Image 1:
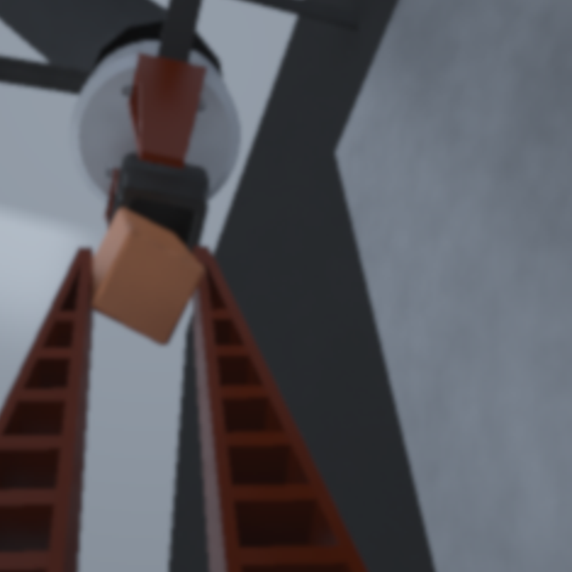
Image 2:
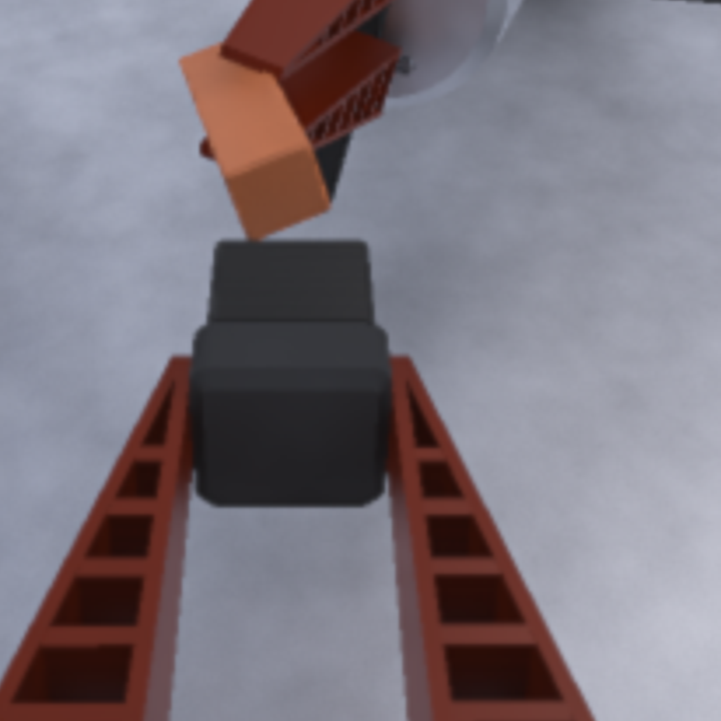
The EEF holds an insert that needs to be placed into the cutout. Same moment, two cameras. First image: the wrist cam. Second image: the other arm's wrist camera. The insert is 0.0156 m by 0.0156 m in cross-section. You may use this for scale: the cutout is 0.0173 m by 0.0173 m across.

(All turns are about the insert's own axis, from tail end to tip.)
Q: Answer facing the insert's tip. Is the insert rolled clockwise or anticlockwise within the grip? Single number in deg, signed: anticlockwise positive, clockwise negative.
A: 28.0
